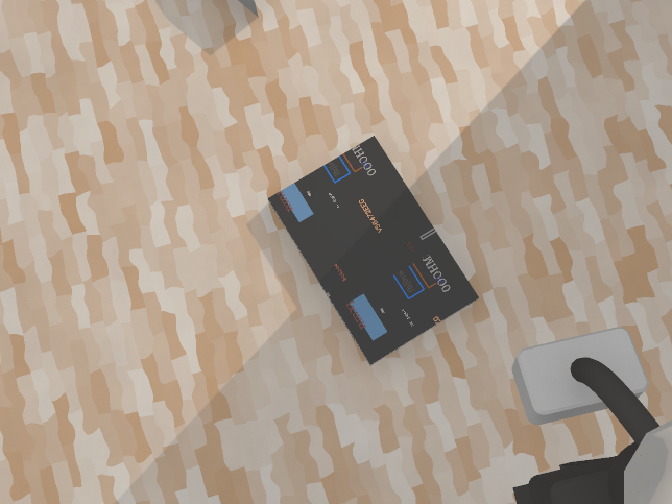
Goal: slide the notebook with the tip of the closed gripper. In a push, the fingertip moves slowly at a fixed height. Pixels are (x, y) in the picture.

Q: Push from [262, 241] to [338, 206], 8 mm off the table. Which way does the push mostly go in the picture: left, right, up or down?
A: right

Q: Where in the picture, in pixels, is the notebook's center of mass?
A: [372, 249]

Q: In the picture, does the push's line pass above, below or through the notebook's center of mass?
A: Above it

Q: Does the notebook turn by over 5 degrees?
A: Yes.
